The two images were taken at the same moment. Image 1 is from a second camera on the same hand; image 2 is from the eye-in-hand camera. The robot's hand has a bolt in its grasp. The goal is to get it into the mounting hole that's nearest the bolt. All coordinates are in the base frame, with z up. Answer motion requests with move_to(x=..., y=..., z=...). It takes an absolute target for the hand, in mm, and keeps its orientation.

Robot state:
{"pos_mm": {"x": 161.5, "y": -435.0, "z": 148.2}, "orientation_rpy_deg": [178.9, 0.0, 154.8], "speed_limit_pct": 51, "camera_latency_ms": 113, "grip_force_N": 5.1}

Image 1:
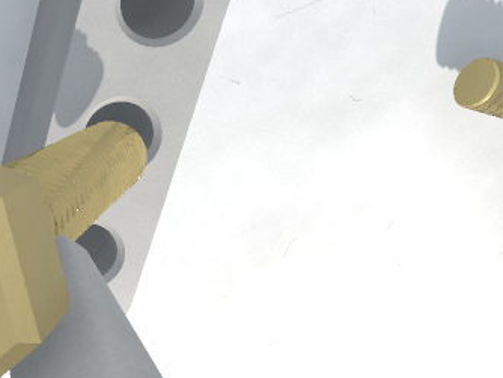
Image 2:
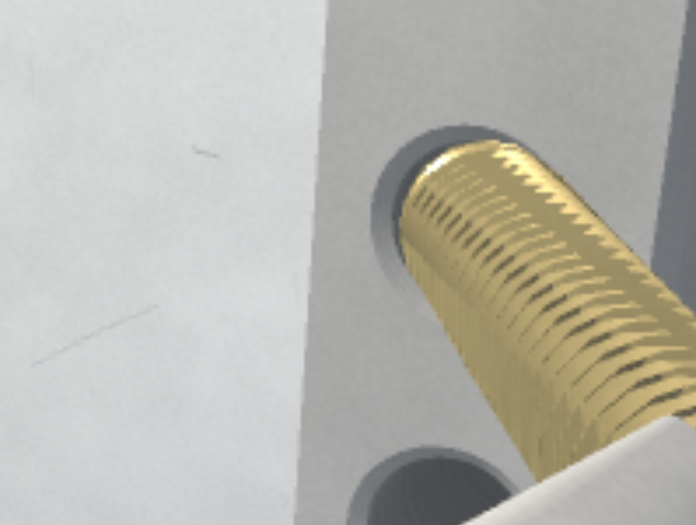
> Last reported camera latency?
113 ms
